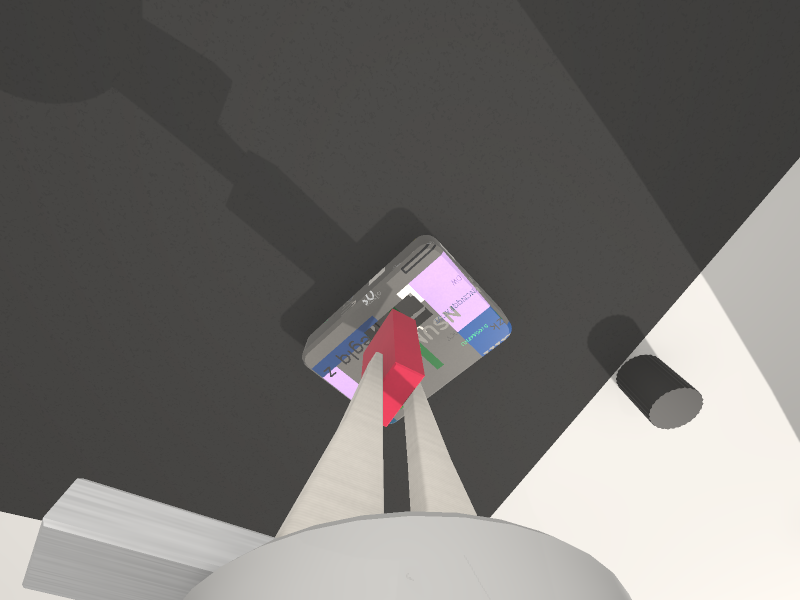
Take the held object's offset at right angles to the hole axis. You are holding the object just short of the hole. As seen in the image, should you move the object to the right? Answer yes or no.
Yes
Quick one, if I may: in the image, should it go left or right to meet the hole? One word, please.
right
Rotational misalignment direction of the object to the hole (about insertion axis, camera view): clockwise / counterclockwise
counterclockwise
